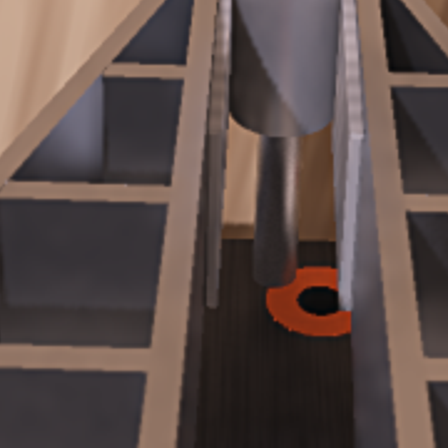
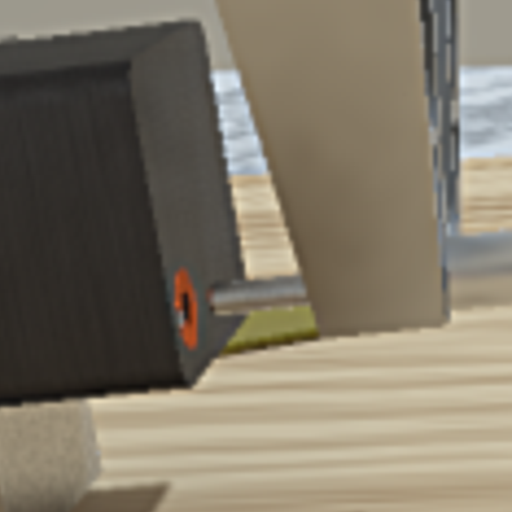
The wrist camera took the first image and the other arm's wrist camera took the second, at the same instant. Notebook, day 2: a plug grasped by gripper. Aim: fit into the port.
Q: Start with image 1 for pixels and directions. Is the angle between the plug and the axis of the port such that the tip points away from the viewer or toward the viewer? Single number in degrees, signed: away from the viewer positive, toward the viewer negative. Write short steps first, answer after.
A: Tip at (274, 279)
20 mm back along its center line: (282, 88)
If it were straight, that would be at (282, 88)
The difference has a component of 0.0 px toward the viewer
At about 6.1 px/mm, that's 0.0 / 6.1 = 0.0 mm
Its rear end leans asin(0.0 / 20) = 0° that way
So: 0
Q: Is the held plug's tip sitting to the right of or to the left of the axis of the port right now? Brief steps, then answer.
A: Tip at (274, 279), port at (320, 301)
Gap along the axis ≈ 2.2 mm
Pushed straight in, it lands at (273, 299)
Its miss has a component of 47.3 px to the left
Scale that way ≈ 11.02 px/mm
Offset = 47.3 / 11.02 = 4.3 mm
So: left
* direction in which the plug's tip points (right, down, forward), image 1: [-0.04, 0.92, 0.40]
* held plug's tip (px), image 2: (211, 299)
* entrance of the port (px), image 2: (186, 308)
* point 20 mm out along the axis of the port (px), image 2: (345, 291)
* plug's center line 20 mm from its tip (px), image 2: (368, 282)
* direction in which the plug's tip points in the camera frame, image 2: [-0.99, 0.09, 0.13]
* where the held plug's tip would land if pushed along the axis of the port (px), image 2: (194, 301)
